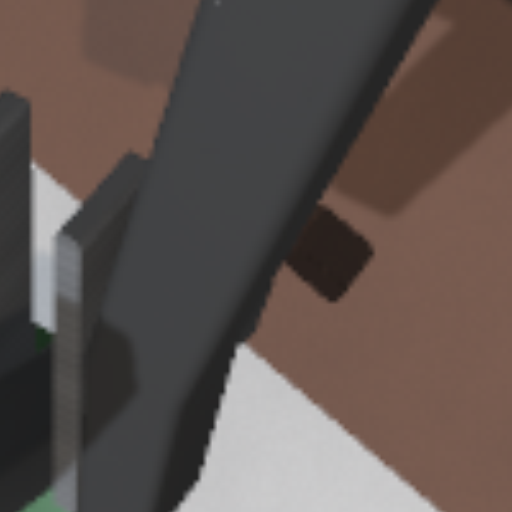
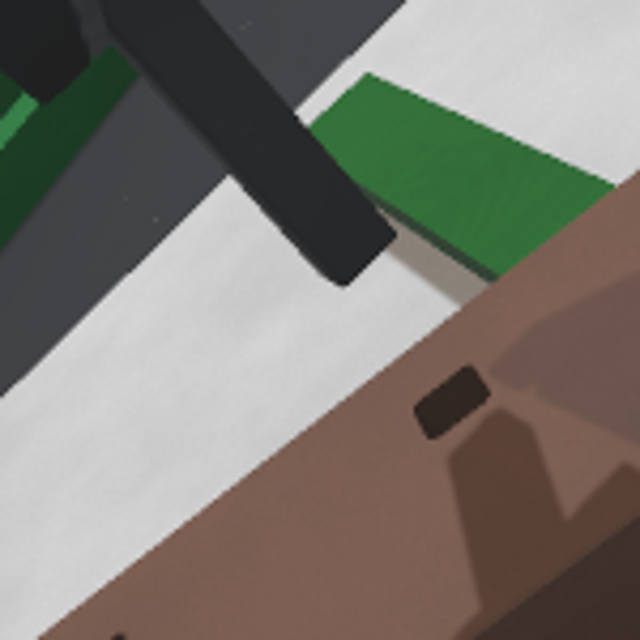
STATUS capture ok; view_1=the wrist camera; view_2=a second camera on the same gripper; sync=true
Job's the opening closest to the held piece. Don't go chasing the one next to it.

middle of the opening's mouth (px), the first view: (326, 254)
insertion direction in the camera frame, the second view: [0.61, 0.69, 0.39]
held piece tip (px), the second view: (357, 253)
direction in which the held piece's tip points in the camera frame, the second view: [0.62, 0.68, 0.38]
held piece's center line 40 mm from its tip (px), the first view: (34, 426)
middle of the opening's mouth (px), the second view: (450, 402)
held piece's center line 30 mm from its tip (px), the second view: (165, 34)
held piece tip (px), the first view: (229, 291)
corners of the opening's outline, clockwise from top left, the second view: (410, 407), (470, 360), (493, 396), (430, 444)
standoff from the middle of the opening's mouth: 20 mm

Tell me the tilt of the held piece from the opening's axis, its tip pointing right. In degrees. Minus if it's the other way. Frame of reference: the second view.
1

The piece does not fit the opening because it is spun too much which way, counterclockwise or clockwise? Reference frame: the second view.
counterclockwise

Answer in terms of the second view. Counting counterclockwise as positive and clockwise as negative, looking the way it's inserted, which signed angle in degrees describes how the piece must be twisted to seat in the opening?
-14°
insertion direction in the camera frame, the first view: [0.49, -0.41, 0.77]
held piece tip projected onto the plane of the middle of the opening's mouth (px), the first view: (306, 241)
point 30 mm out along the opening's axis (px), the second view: (278, 204)
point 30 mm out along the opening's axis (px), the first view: (210, 333)
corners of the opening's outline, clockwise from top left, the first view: (319, 200), (378, 249), (334, 306), (277, 258)
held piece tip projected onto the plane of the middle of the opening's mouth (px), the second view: (469, 384)
